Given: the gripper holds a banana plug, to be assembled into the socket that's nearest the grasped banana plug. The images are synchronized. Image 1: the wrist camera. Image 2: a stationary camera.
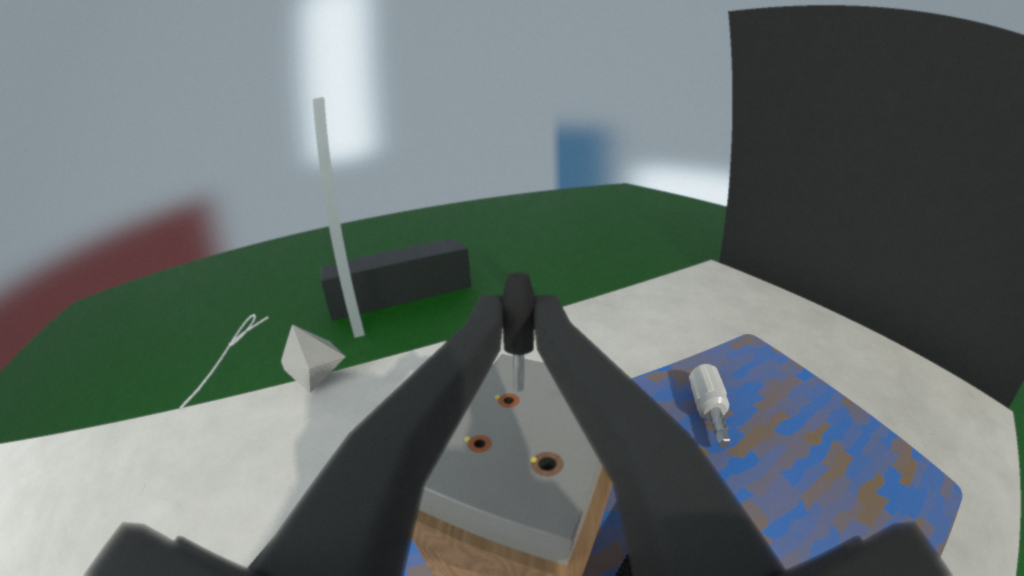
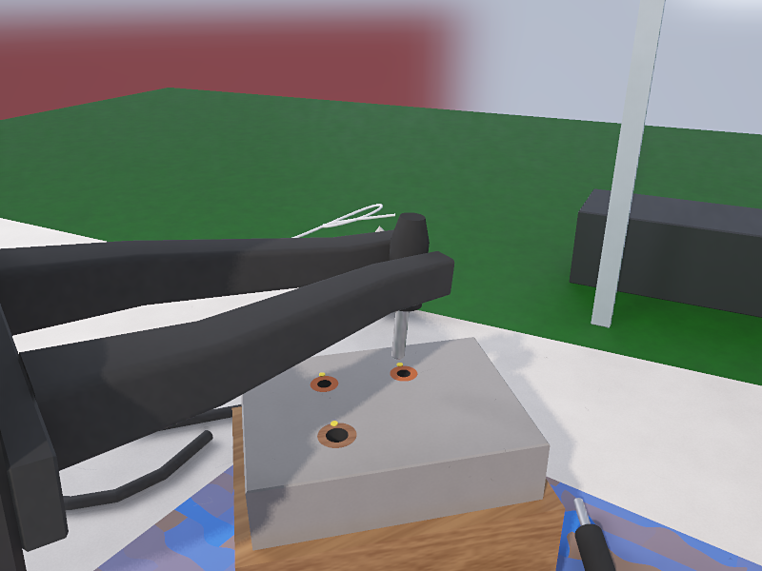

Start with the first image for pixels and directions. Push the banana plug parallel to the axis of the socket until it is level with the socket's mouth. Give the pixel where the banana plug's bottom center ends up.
[519, 409]
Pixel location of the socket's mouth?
[508, 400]
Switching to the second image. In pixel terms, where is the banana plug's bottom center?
[397, 356]
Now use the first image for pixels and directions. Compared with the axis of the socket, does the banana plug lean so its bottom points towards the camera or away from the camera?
towards
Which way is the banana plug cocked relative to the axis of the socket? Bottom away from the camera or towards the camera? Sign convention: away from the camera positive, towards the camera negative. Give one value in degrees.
-5
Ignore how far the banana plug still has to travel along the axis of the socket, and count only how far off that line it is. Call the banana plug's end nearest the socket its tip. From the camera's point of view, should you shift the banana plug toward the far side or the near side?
The far side
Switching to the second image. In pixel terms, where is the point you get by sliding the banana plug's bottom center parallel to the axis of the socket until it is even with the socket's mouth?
[397, 385]
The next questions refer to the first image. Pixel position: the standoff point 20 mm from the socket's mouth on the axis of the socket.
[506, 360]
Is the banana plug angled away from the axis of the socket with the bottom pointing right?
no
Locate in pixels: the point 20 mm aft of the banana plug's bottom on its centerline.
[518, 342]
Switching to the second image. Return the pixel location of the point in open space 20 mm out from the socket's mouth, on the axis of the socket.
[404, 318]
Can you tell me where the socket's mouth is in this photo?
[403, 373]
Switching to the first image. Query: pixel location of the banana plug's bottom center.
[518, 389]
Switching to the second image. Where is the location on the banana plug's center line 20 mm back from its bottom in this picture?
[404, 297]
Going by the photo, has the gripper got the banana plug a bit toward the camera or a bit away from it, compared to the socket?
A bit toward the camera, 6.9 mm.
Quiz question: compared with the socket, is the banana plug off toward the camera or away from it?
Toward it
